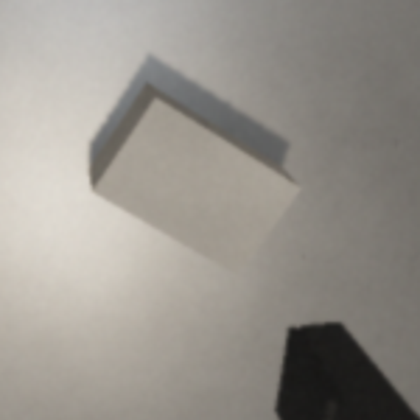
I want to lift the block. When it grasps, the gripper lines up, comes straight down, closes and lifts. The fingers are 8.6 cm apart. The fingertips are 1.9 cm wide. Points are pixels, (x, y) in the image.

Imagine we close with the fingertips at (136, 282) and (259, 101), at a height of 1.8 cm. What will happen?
It's held firmly, and lifts cleanly.
